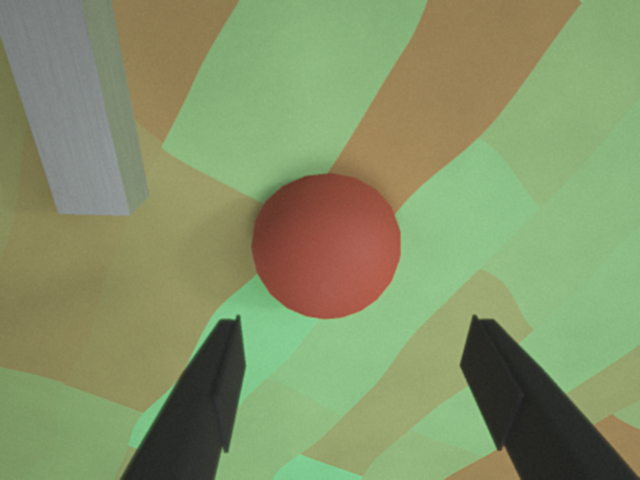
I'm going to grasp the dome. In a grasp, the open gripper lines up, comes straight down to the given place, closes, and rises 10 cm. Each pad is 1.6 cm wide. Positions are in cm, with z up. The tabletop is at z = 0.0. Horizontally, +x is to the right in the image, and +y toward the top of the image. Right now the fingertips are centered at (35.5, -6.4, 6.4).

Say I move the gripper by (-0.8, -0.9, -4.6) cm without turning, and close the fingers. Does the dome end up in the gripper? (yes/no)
no
